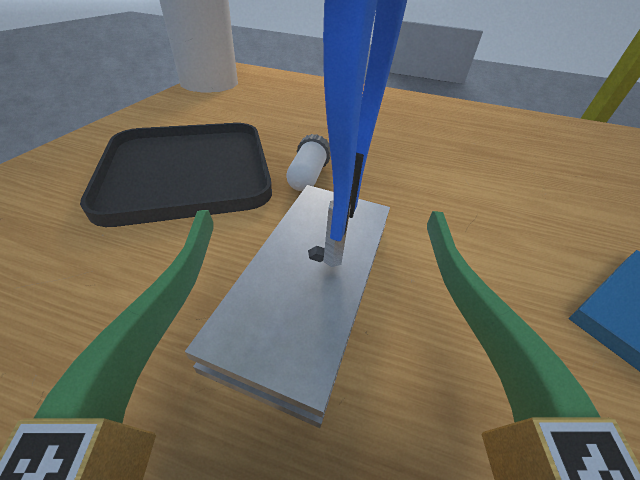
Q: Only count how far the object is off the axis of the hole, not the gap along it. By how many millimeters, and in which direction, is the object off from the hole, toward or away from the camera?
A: 6.8 mm toward the camera
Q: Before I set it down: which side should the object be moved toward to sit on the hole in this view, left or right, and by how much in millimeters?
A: Left, 7.5 millimeters
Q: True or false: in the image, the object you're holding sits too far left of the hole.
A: False
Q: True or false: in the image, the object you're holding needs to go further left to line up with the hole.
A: True
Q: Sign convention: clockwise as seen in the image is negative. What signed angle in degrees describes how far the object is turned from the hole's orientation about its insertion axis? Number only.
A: -18
